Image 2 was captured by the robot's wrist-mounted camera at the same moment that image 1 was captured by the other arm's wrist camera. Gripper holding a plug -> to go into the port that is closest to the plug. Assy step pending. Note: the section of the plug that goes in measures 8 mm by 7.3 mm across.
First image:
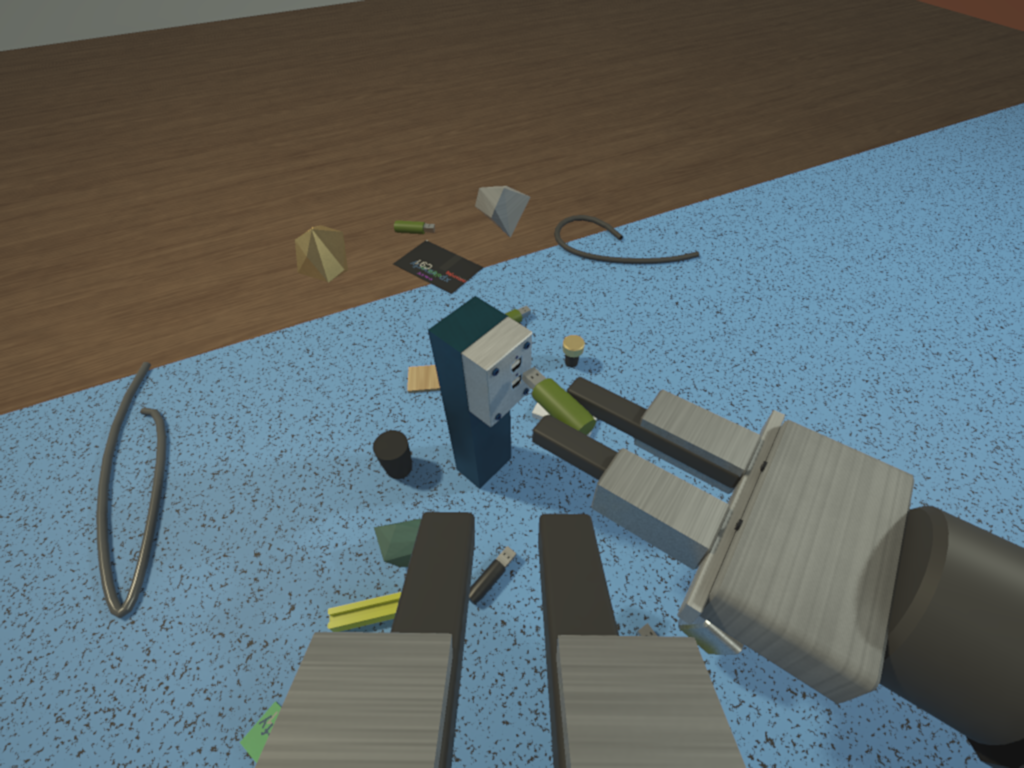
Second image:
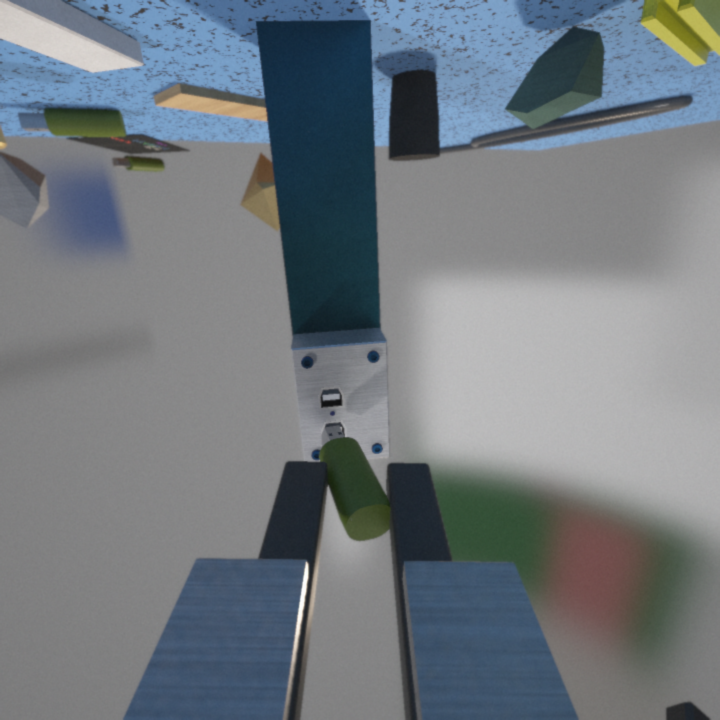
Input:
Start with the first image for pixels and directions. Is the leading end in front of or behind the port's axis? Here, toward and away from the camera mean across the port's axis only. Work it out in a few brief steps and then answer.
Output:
The first image: leading end at (527, 374), port at (516, 365)
The second image: leading end at (331, 434), port at (334, 431)
Let g be the gap along the axis, d the offset away from the first image's camera, and s the offset downward in the first image
s ≈ 0.8 mm
In the first image it looks 7.7 mm out along the axis: 0.9 g + 0.43 d = 7.7
In the second image it looks 1.2 mm out along the axis: 0.52 g - 0.72 d - 0.46 s = 1.2
Solving: g = 7.1 mm, d = 3.0 mm
Answer: Behind
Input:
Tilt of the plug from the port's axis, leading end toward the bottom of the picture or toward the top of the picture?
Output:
Up
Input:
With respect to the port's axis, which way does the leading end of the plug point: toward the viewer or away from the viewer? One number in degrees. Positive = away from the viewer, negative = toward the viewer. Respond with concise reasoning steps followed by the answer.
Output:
If it were straight, the plug would be seen about 66° from end-on
It's seen about 59° from end-on
Its rear end leans 66 - 59 = 7° toward the viewer, so its leading end points away from the viewer
Answer: 7
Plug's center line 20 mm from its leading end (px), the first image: (551, 397)
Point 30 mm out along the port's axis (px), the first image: (560, 394)
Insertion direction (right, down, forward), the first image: [-0.75, -0.52, 0.42]
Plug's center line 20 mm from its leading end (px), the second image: (345, 466)
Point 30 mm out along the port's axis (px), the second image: (338, 479)
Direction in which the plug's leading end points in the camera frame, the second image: [-0.30, -0.35, 0.89]
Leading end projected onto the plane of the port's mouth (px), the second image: (331, 424)
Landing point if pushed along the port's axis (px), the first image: (517, 367)
